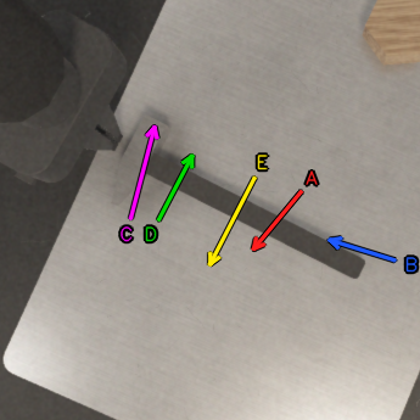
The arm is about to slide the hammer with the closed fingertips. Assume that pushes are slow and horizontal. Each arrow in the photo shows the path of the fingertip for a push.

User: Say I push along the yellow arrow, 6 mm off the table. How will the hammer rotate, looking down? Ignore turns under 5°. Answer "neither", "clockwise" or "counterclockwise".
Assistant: clockwise

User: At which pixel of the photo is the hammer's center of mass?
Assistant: (157, 164)

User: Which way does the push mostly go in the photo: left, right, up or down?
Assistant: down

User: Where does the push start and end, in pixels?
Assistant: From (254, 177) to (210, 264)
